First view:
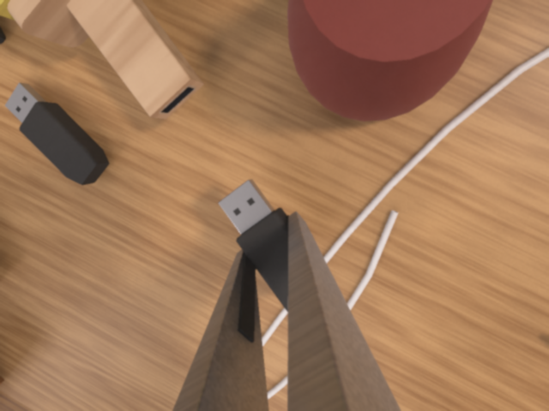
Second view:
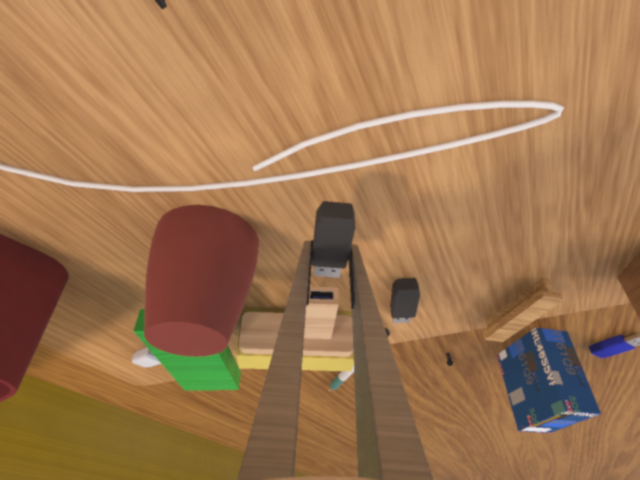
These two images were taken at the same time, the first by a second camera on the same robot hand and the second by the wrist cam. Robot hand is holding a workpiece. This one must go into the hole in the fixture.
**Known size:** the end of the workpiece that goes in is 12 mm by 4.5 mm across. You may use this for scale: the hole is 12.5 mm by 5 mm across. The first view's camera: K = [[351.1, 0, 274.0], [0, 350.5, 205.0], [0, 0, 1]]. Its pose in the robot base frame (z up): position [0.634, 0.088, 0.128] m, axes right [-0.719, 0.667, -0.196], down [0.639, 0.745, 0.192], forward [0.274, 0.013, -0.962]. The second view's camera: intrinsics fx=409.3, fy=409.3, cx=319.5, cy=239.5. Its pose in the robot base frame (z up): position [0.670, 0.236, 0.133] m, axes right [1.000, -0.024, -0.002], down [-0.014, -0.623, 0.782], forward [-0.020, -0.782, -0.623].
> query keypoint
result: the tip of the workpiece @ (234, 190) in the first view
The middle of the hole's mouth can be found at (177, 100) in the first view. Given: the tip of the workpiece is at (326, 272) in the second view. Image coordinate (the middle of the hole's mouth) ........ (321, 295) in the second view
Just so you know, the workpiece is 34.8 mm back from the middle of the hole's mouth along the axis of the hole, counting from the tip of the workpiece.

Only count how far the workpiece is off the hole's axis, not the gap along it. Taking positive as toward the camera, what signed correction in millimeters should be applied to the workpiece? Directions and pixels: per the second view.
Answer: -8.6 mm

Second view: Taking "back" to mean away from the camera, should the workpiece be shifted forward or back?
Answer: back

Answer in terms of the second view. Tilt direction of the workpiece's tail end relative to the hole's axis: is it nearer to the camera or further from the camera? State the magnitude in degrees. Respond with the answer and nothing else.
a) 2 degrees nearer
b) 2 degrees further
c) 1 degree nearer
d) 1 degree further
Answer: a

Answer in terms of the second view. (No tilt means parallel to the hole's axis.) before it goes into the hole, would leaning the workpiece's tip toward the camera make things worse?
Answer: no

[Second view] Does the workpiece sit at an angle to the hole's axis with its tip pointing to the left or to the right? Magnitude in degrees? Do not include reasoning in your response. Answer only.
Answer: 0 degrees

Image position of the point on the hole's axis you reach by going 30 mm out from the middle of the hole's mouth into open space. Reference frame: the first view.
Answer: (233, 175)

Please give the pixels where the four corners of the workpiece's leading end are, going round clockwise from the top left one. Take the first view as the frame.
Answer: (217, 202), (248, 179), (252, 178), (222, 200)

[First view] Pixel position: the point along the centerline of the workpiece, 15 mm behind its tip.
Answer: (263, 230)

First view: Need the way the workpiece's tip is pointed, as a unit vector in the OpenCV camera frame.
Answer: [-0.59, -0.81, -0.01]

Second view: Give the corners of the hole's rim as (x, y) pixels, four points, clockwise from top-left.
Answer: (310, 290), (333, 291), (333, 299), (310, 298)

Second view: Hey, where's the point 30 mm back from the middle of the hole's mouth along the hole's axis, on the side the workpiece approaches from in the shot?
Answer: (326, 263)

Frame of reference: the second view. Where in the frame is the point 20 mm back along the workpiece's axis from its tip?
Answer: (330, 247)

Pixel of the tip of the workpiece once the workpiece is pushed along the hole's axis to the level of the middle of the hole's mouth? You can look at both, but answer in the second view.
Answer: (321, 309)

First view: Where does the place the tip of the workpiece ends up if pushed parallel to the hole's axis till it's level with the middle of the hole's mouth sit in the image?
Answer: (164, 96)

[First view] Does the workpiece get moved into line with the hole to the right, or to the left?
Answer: right

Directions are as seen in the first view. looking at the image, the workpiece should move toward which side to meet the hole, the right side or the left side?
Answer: the right side
